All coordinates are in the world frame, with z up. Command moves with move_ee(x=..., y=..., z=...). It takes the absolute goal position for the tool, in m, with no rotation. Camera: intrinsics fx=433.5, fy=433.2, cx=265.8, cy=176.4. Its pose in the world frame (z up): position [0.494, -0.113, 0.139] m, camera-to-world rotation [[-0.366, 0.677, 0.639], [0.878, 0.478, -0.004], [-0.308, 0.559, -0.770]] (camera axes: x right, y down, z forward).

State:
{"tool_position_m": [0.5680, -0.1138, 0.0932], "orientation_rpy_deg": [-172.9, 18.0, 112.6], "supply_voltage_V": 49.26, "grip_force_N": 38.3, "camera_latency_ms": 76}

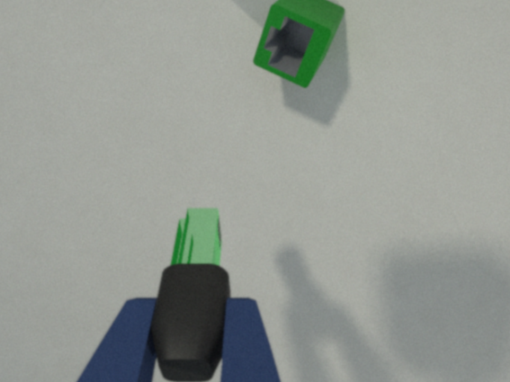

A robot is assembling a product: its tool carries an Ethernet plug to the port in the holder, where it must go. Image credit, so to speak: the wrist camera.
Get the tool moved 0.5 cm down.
move_ee(x=0.5680, y=-0.1138, z=0.0882)

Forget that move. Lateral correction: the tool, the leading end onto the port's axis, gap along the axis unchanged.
move_ee(x=0.5341, y=-0.1161, z=0.0932)

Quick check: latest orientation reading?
[-172.9, 18.0, 112.6]
